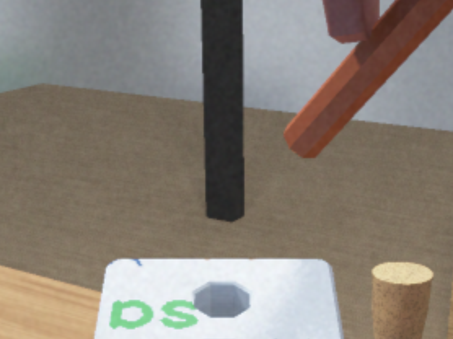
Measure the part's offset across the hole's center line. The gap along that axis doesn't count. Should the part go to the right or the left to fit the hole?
It should go to the left.
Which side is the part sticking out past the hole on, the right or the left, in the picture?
right
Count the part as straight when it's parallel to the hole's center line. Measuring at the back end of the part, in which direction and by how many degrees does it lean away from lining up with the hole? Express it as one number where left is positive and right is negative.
-30°
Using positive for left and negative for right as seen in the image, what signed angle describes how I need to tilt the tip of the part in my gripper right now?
-30°
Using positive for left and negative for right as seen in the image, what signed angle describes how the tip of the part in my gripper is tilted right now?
30°
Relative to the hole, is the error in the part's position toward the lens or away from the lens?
Away from the lens
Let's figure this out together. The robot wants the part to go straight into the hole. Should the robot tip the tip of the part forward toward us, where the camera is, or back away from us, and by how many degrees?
Forward toward us, 17 degrees.
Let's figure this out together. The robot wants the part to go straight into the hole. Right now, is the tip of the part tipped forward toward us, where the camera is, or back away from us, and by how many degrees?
Back away from us, 17 degrees.
